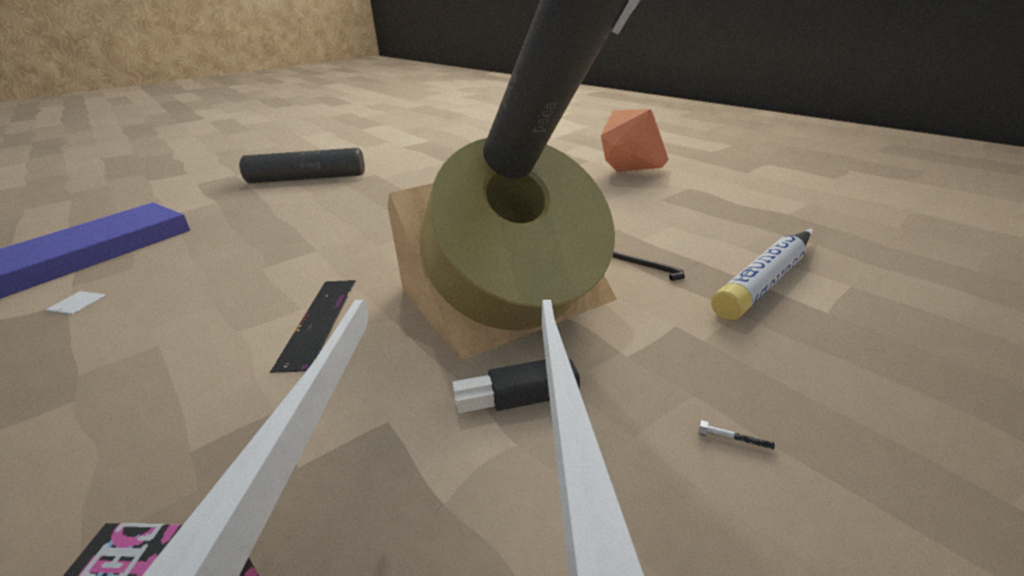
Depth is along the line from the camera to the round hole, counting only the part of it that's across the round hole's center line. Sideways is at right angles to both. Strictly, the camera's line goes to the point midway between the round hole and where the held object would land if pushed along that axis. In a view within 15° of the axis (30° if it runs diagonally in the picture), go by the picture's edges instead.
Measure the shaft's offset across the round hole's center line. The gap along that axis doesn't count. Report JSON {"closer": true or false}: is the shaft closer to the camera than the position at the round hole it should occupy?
{"closer": false}
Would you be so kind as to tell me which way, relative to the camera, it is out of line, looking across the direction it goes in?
Away from the camera
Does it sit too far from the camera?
Yes.
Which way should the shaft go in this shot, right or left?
It should go right.
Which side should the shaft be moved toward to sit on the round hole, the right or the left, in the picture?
right
